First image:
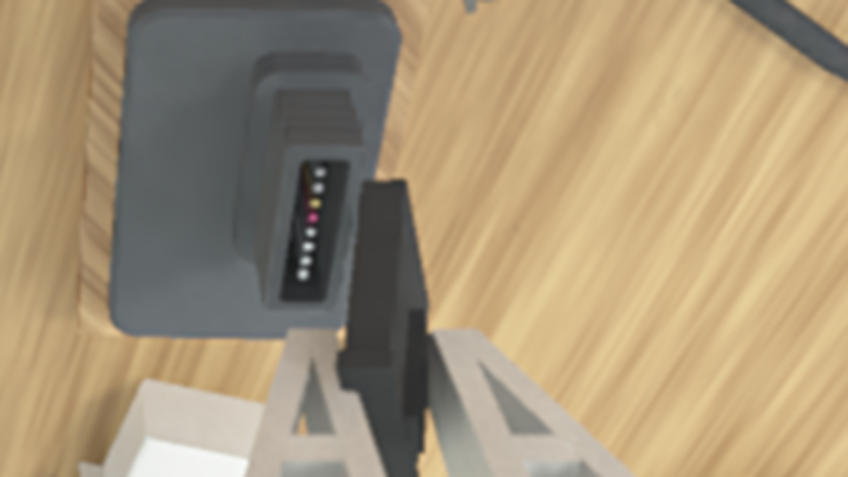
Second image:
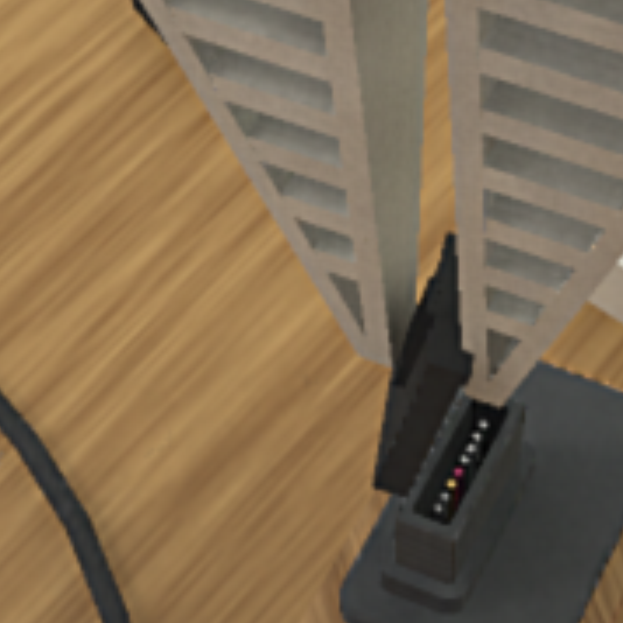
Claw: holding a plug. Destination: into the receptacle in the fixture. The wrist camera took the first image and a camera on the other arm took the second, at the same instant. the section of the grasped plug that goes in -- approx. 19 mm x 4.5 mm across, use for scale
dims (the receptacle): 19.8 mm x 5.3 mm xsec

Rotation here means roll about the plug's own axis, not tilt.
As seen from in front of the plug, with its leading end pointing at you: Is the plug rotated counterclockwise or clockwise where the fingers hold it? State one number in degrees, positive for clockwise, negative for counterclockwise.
18.4
